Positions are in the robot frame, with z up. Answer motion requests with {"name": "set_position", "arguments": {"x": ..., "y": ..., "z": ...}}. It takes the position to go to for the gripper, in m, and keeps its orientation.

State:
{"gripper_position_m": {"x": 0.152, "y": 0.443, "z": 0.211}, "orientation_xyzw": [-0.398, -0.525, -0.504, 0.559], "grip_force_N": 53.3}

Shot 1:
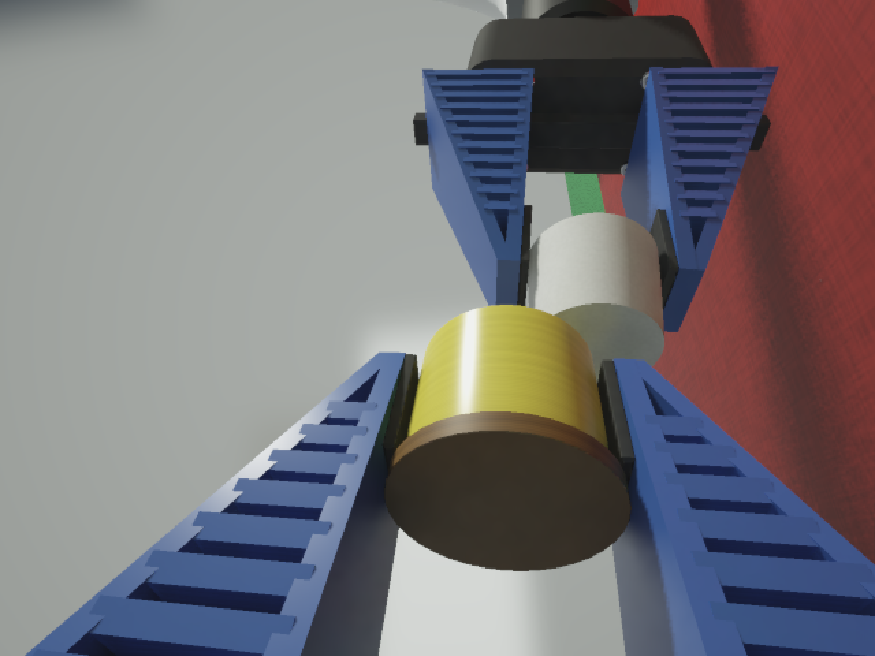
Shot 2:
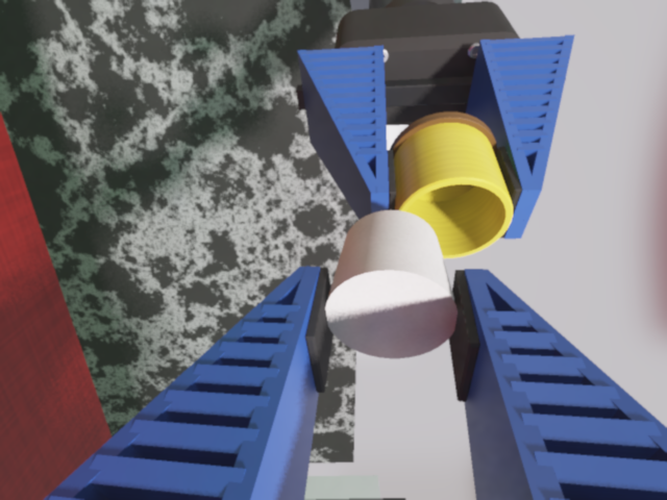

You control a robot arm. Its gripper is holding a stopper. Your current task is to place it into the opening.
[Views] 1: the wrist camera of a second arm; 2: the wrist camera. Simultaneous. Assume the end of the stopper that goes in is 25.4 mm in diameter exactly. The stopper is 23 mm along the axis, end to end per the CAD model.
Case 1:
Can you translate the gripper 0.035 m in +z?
{"name": "set_position", "arguments": {"x": 0.152, "y": 0.443, "z": 0.246}}
